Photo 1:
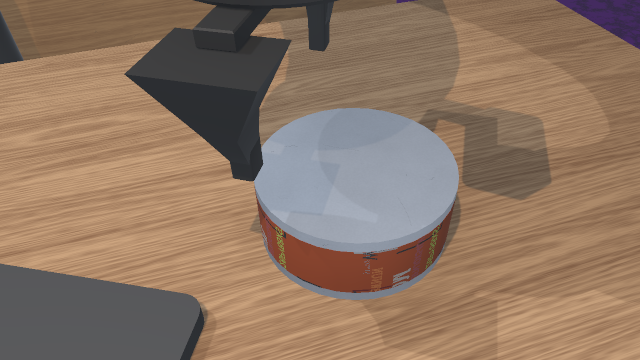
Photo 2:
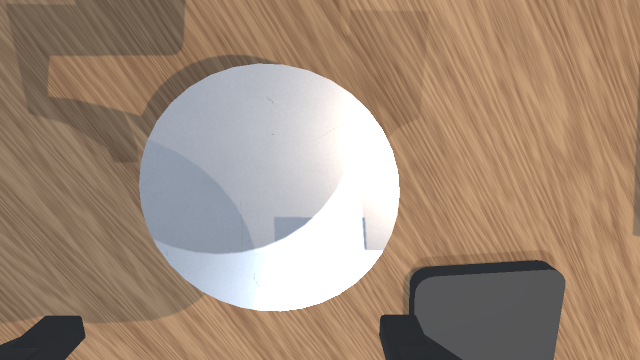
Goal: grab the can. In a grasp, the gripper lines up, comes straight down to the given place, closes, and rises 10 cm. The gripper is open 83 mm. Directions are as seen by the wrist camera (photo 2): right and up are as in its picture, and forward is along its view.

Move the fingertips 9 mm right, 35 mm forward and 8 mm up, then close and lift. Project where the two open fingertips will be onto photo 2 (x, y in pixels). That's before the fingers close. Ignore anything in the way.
(173, 265) and (386, 265)

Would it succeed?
No.
